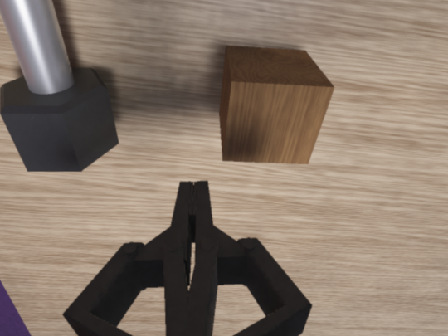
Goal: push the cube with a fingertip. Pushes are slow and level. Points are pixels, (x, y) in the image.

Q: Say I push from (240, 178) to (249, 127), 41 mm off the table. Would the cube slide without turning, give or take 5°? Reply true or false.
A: false
